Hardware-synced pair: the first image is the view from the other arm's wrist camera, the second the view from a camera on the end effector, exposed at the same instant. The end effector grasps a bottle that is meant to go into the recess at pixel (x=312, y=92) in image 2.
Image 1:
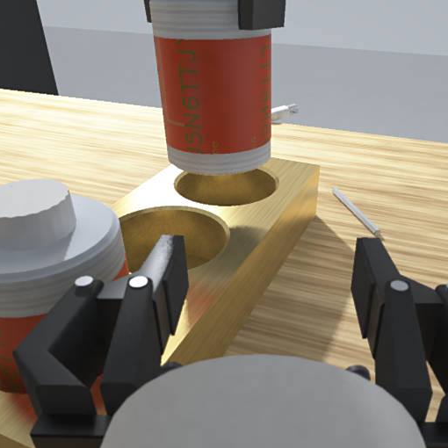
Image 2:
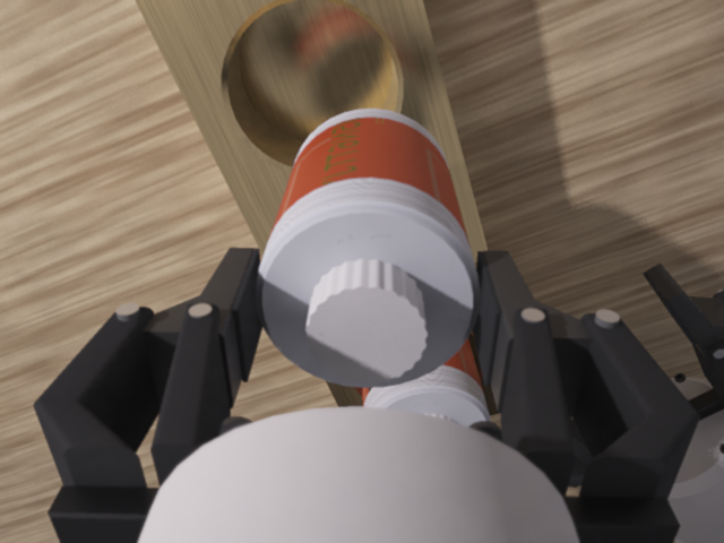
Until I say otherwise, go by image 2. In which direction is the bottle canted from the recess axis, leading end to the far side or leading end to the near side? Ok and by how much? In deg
1° to the far side
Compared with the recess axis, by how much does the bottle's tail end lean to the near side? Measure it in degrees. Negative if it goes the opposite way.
1
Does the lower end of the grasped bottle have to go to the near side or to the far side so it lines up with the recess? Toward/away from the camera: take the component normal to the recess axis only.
Near side
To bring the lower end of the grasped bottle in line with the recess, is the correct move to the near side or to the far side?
Near side
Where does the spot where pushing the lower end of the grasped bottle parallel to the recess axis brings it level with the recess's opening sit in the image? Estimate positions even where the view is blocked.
(368, 154)
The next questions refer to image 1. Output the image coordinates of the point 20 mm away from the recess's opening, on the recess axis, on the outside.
(225, 151)
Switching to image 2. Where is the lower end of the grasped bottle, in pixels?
(370, 184)
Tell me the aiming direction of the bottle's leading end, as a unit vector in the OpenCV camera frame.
[0.02, -0.52, 0.86]
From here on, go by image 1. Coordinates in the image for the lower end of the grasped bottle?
(220, 158)
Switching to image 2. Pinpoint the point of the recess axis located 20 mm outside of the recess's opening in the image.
(310, 109)
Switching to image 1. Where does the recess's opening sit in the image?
(226, 181)
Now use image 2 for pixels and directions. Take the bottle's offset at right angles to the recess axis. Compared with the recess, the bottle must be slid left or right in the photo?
Left
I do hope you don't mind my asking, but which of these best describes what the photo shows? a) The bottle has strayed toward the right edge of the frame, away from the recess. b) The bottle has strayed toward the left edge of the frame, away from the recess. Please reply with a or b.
a
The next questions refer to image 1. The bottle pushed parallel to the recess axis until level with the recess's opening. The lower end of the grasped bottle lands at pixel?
(222, 204)
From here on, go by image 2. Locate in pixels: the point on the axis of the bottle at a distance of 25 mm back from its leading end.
(369, 215)
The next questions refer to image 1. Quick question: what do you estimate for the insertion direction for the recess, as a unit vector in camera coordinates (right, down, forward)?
[-0.01, 0.83, 0.56]
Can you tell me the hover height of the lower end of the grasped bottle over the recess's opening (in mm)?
28.7
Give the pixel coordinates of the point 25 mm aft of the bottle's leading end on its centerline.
(217, 111)
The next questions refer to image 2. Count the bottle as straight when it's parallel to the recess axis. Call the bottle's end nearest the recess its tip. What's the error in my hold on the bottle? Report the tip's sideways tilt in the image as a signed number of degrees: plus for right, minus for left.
3°
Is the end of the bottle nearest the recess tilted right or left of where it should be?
right
